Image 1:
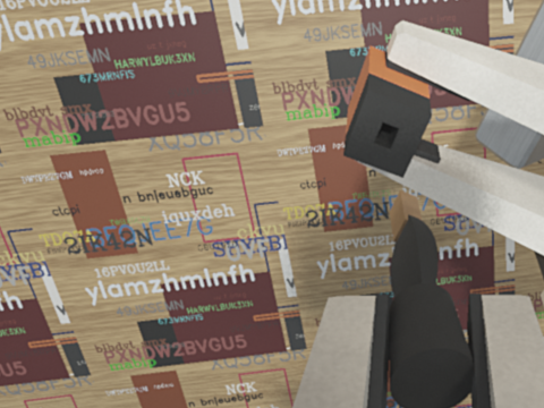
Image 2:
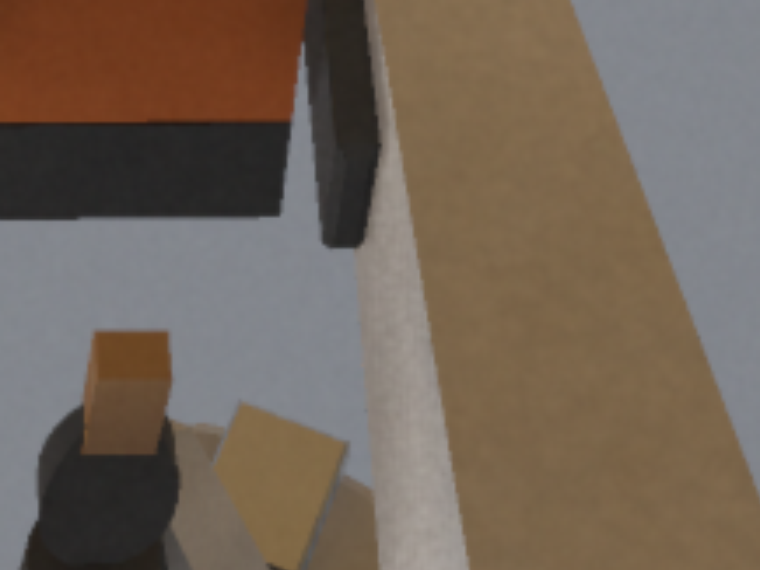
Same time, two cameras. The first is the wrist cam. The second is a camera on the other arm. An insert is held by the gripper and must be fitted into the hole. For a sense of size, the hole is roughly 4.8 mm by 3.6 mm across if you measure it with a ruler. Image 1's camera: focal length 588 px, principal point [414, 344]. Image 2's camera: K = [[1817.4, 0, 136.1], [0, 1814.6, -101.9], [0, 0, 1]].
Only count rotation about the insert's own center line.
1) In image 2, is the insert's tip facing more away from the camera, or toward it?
Toward
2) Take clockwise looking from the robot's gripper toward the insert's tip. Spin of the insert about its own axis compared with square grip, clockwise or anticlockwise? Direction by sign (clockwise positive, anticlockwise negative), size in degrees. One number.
27
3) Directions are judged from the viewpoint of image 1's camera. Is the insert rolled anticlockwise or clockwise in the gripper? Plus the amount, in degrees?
27° clockwise
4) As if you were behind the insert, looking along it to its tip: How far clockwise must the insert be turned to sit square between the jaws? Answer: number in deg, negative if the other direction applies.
-27
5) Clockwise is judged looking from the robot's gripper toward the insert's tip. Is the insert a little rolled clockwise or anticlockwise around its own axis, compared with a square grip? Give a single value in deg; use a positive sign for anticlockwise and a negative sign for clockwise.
-27
